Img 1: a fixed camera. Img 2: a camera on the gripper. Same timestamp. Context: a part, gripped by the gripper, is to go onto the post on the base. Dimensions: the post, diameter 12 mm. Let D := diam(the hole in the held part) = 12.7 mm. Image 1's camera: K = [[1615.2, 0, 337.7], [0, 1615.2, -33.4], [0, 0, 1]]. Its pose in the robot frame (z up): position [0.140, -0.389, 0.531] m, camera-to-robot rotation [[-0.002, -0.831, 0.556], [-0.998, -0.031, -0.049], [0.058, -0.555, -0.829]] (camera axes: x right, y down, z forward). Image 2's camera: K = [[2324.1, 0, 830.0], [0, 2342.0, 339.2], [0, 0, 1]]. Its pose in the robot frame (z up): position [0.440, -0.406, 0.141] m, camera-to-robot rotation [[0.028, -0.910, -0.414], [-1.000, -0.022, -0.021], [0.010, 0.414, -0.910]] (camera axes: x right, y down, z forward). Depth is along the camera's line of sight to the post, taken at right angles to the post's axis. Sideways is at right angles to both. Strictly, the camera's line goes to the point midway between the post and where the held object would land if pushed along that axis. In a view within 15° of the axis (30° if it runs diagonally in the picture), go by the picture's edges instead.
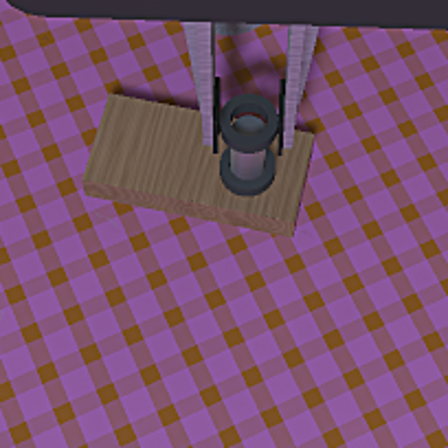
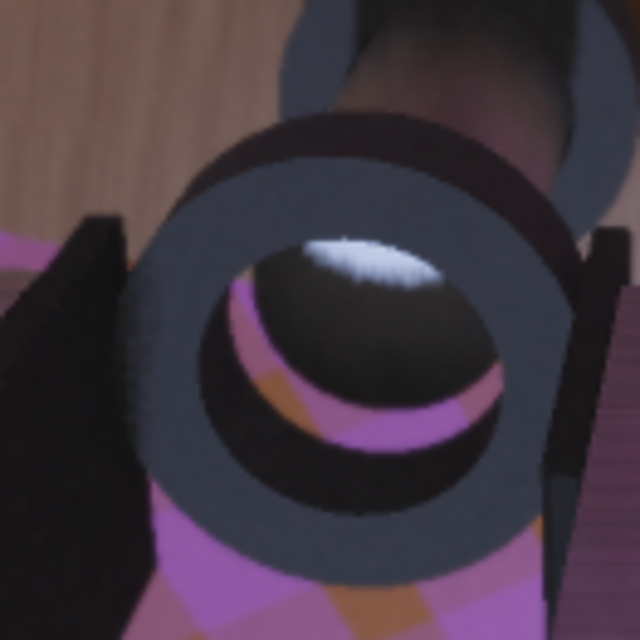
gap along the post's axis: 2.7 mm
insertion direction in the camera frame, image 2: [-0.01, -0.41, 0.91]
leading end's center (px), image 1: (248, 127)
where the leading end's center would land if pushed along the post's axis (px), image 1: (248, 131)
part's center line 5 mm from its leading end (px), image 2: (354, 371)
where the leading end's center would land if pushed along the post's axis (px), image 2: (384, 297)

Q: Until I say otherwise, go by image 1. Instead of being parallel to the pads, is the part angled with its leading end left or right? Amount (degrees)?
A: Unclear from this view: somewhere between 10.0° left and 19.0° right. I'd look again from closer, or from another side.
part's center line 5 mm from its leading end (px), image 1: (248, 120)
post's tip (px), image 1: (248, 131)
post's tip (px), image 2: (384, 291)
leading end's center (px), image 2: (374, 322)

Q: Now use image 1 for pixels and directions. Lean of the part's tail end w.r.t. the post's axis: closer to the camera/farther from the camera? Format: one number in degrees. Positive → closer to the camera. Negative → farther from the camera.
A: 0.0
